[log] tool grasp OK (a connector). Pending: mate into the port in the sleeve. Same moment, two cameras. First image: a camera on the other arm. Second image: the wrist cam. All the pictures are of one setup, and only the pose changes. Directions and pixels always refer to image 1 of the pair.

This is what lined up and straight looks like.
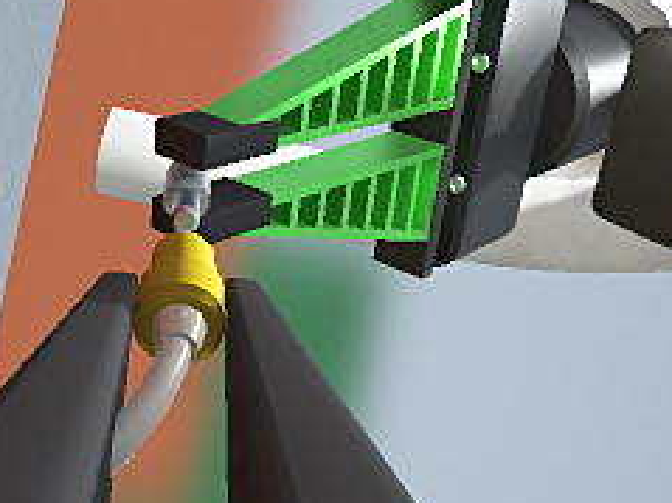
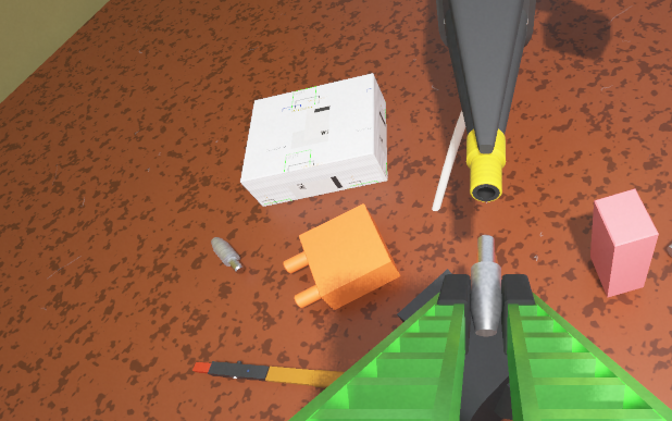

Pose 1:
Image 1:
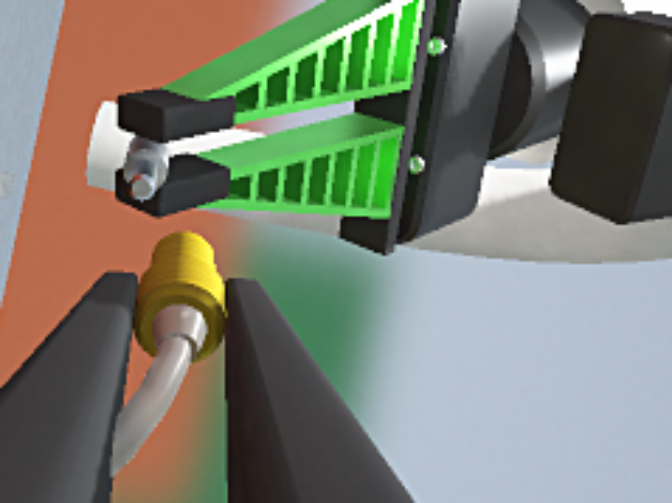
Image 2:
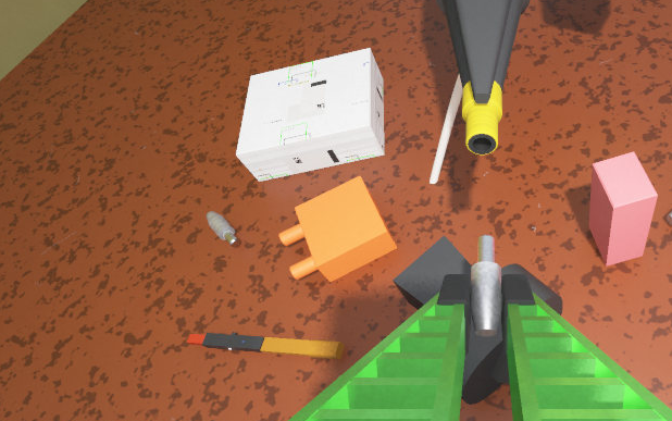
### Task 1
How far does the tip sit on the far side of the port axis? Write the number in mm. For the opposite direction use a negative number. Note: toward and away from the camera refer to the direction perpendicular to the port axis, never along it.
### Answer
-0.7
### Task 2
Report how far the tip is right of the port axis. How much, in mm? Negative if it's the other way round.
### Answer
-8.9
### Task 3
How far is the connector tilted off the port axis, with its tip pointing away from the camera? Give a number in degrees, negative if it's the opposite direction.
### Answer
0
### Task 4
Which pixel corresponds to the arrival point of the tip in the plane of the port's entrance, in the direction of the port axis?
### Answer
(129, 249)

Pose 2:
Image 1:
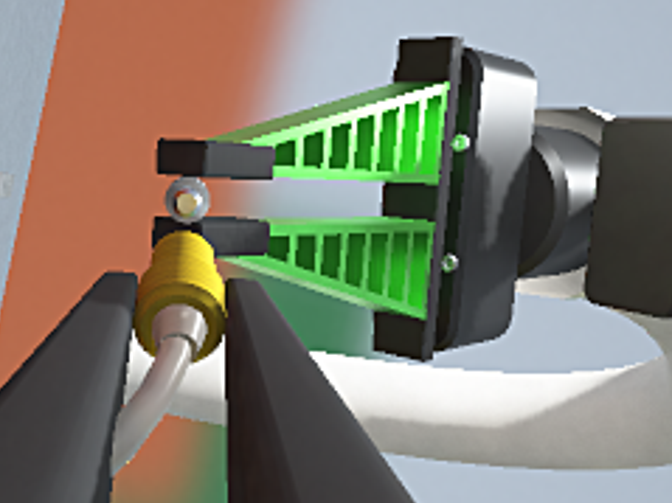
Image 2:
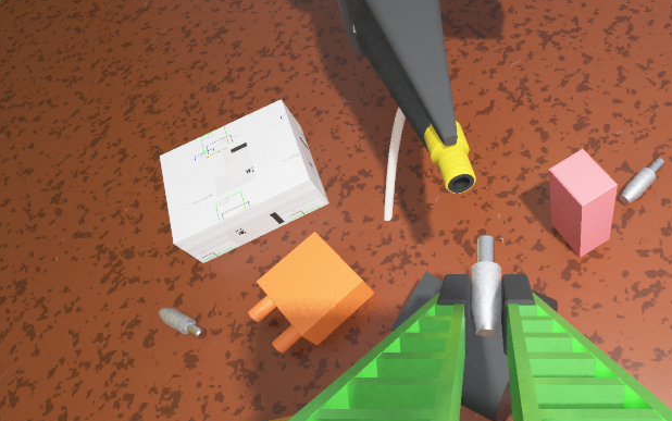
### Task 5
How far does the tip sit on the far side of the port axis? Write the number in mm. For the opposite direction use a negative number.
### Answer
-1.5
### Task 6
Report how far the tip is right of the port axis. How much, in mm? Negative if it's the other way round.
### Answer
0.1
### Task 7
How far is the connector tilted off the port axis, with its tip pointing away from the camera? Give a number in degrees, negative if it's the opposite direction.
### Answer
-18
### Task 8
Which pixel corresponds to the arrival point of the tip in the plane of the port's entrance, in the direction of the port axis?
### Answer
(183, 251)

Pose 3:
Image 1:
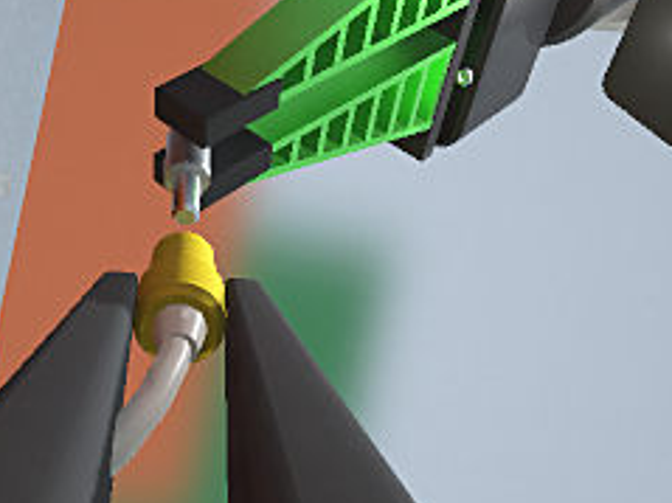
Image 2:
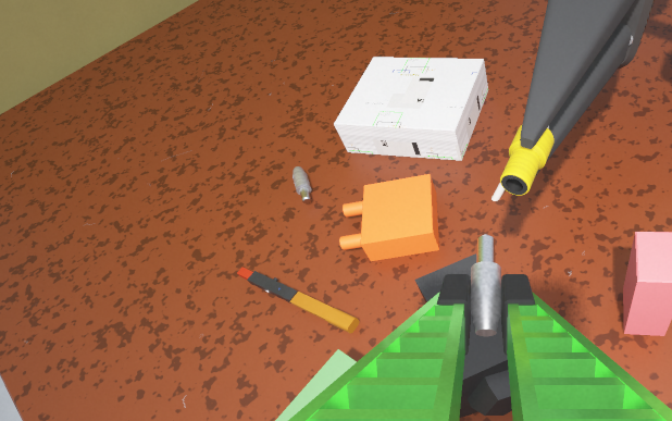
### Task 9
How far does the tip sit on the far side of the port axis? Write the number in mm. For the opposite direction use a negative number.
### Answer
1.4
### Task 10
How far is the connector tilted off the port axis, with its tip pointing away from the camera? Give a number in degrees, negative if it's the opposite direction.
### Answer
21
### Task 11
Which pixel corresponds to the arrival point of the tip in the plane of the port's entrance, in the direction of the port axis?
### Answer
(182, 267)

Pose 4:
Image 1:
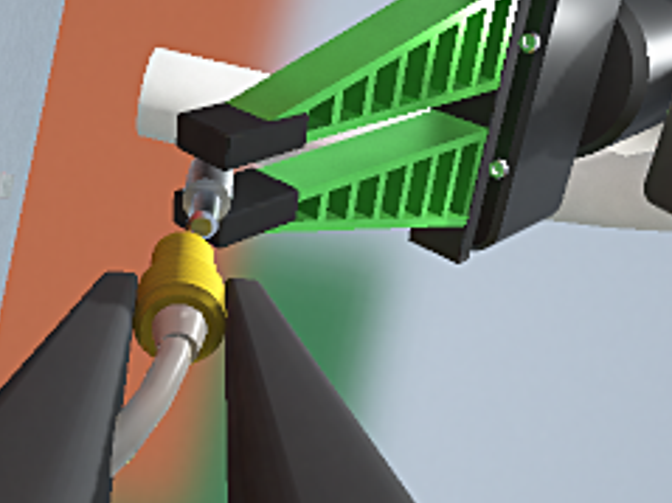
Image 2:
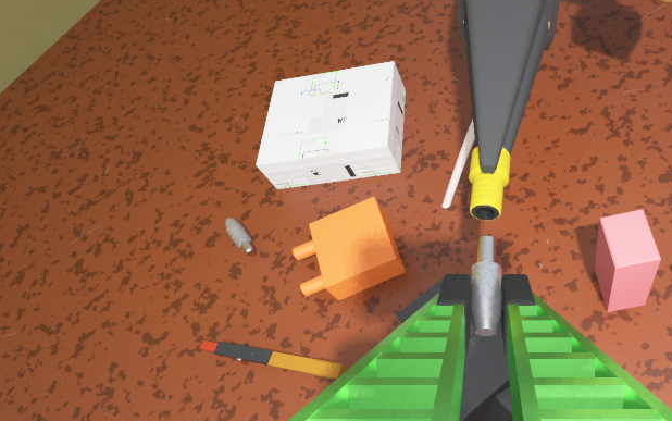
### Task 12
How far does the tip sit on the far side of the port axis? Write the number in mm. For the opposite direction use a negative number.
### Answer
-1.4
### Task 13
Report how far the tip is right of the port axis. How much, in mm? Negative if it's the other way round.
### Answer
3.1
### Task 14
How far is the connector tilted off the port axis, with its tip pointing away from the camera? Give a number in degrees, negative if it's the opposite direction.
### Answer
4
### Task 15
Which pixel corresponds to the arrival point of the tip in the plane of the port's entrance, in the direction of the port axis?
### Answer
(201, 252)

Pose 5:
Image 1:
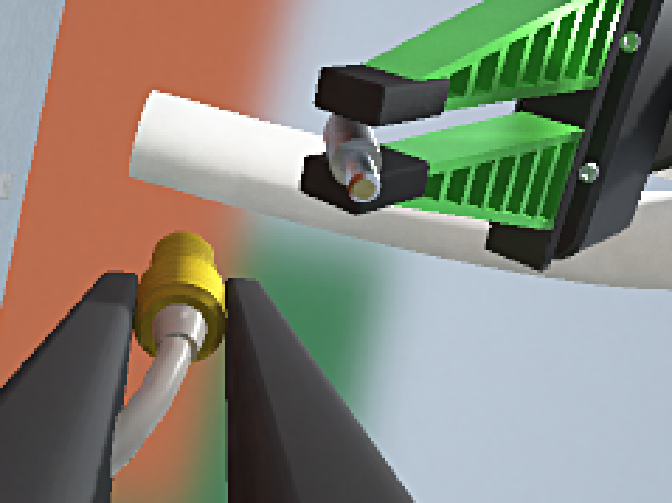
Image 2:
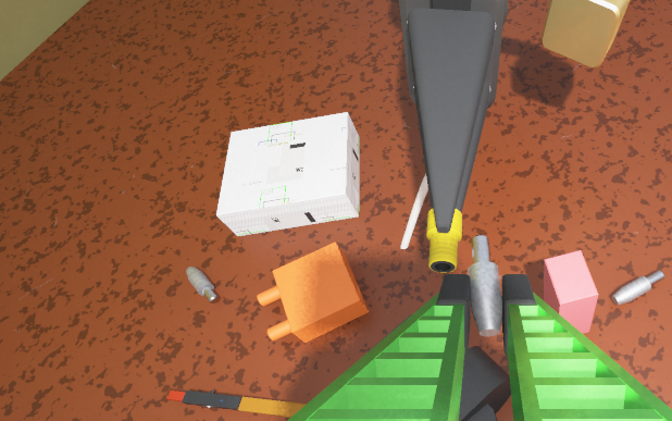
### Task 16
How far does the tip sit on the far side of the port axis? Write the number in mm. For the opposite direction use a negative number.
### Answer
-4.2
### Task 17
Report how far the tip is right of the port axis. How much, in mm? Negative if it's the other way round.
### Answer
31.9
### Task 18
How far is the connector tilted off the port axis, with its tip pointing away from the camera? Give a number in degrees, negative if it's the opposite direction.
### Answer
5
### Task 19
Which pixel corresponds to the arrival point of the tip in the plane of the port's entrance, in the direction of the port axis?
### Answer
(369, 200)
